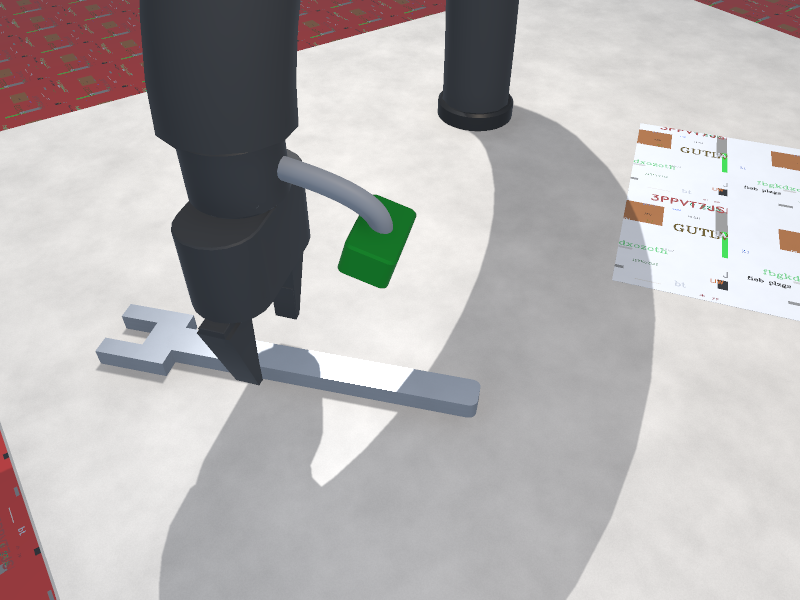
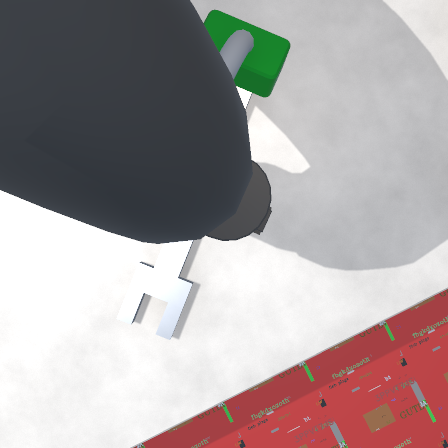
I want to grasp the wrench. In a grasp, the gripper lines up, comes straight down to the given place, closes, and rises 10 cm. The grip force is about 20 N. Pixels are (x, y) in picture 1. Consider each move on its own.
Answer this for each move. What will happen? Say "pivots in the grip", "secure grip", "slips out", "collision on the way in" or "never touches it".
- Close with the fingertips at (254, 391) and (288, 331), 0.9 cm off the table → secure grip
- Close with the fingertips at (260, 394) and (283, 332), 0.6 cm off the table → secure grip
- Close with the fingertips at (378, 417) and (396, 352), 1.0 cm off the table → pivots in the grip
